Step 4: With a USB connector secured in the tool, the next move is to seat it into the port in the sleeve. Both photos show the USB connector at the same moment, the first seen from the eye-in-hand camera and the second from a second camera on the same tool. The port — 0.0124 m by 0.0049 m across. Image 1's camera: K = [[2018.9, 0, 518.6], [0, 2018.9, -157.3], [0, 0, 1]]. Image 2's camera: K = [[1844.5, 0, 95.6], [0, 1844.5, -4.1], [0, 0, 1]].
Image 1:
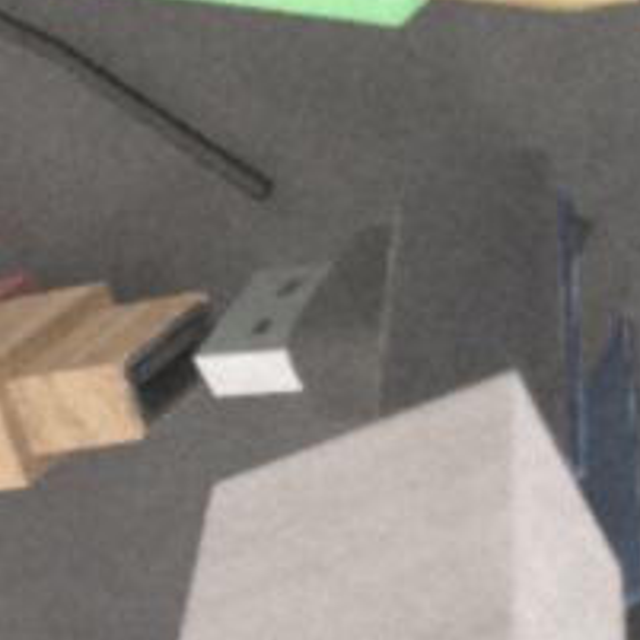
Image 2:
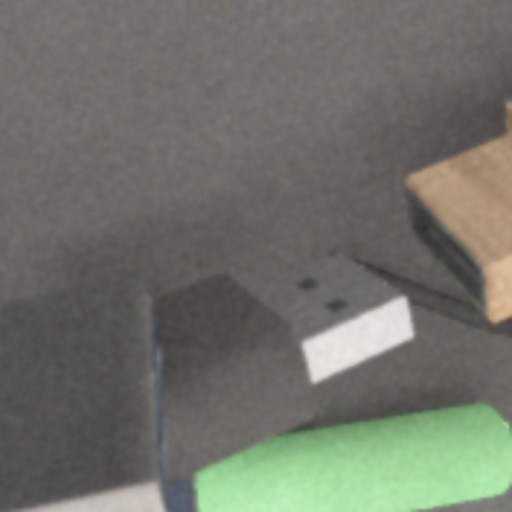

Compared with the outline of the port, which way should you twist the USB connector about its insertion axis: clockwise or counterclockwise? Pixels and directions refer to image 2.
Twist it clockwise.

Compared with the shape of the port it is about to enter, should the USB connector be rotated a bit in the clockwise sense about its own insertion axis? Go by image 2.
Yes

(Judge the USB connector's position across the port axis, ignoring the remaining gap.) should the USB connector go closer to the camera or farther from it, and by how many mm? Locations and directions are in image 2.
closer to the camera, 1 mm

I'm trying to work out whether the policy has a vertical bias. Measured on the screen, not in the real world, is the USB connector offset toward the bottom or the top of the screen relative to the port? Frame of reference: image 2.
Bottom

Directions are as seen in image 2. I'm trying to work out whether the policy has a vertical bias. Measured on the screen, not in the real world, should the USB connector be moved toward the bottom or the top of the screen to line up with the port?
Top

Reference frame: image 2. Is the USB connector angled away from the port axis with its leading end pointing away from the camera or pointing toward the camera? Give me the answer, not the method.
away
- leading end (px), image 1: (236, 332)
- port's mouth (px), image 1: (176, 362)
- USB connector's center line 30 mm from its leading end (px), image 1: (520, 307)
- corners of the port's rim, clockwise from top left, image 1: (128, 369), (203, 307), (221, 355), (147, 419)
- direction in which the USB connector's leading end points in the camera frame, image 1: [-0.85, 0.19, 0.50]
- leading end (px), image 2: (377, 292)
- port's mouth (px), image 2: (446, 249)
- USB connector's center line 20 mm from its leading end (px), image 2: (192, 375)
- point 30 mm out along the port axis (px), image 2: (161, 372)
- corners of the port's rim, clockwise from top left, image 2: (410, 194), (480, 268), (482, 306), (414, 232)
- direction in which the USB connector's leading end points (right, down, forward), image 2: [0.89, -0.33, 0.30]
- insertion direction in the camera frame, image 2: [0.91, -0.34, 0.23]
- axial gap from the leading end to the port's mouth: 7 mm
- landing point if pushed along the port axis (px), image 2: (446, 262)
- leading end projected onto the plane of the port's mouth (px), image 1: (170, 343)
